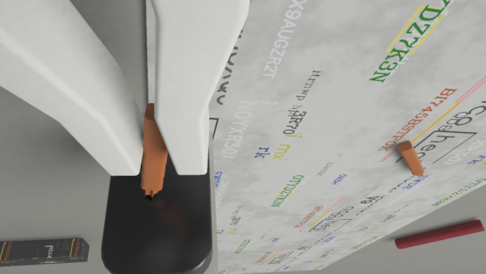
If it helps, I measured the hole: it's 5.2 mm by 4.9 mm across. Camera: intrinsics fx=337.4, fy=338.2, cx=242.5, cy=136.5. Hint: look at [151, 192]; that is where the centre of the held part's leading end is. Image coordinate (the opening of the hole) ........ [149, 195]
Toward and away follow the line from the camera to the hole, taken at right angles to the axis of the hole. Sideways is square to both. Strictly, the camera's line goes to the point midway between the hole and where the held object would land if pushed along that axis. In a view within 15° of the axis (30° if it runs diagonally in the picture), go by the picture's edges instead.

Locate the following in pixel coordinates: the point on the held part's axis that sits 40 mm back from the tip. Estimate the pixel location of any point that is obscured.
[156, 137]
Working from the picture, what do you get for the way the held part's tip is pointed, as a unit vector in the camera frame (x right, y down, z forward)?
[-0.26, 0.54, 0.80]
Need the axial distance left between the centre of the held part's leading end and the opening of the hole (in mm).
3 mm
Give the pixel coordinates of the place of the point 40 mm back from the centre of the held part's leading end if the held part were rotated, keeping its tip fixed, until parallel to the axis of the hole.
[128, 138]
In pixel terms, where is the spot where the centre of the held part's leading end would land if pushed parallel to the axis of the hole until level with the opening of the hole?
[152, 195]
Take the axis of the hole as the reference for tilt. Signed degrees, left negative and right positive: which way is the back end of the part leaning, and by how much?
+11°
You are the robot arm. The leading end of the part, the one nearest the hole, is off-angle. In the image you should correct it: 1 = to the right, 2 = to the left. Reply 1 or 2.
1
